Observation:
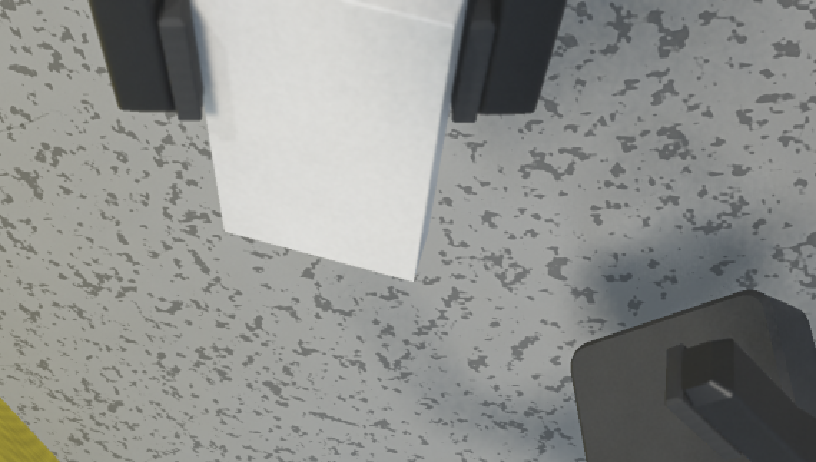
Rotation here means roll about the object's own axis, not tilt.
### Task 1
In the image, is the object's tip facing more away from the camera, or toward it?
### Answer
away
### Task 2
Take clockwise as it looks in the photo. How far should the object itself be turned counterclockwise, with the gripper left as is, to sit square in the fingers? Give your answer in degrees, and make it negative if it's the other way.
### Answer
16.6
